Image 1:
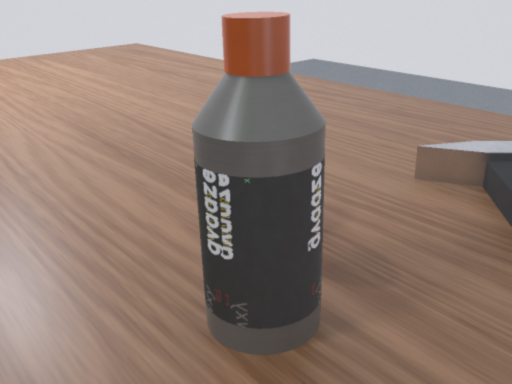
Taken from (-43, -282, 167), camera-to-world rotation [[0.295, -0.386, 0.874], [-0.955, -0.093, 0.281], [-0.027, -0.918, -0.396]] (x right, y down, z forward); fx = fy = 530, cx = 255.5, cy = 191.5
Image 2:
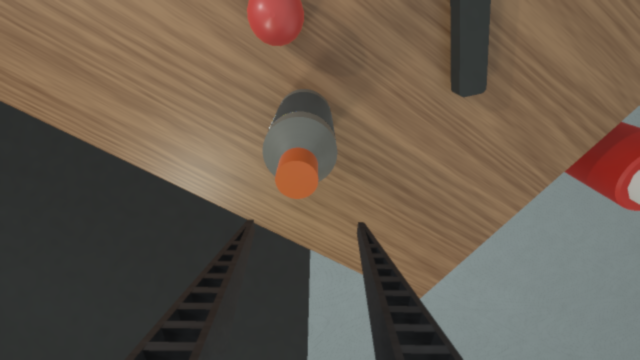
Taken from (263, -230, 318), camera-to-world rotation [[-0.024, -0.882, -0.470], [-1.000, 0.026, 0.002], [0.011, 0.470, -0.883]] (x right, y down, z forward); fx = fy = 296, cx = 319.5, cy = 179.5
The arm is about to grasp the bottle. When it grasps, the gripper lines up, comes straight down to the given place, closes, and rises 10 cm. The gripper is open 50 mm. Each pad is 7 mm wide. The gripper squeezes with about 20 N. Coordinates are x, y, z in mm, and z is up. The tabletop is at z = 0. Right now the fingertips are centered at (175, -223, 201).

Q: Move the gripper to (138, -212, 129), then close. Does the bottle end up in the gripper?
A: No
